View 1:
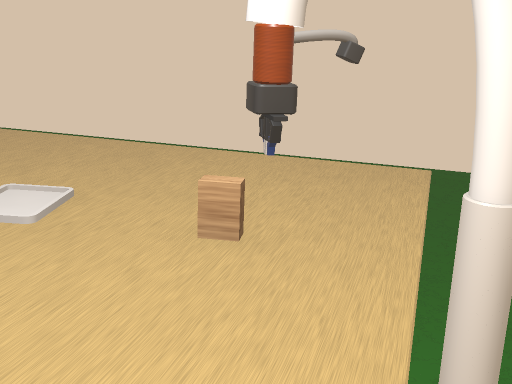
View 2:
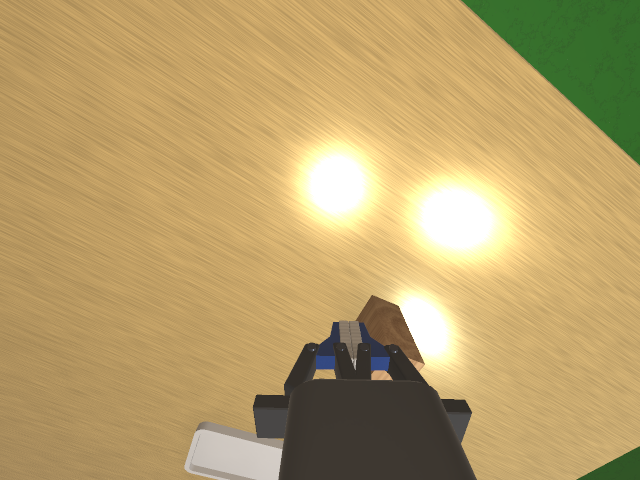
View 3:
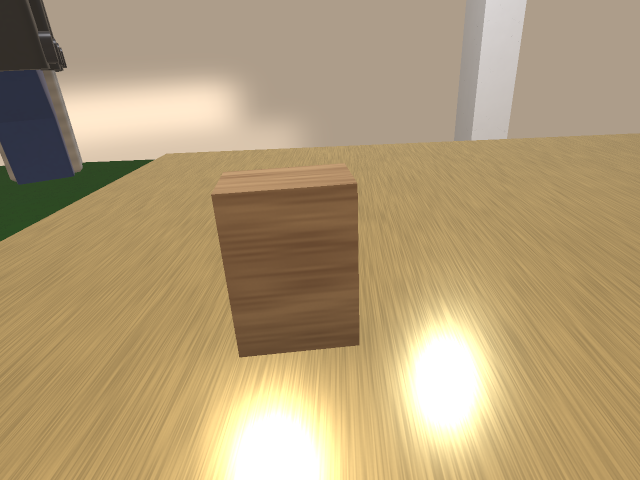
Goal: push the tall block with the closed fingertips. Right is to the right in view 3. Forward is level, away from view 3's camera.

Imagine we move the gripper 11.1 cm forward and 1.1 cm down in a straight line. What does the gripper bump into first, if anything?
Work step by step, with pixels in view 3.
Path of the gripper's tip: [49, 171] to [201, 136]
Height above the table: 9.6 cm to 8.4 cm
Nothing is in the way.
Answer: Nothing
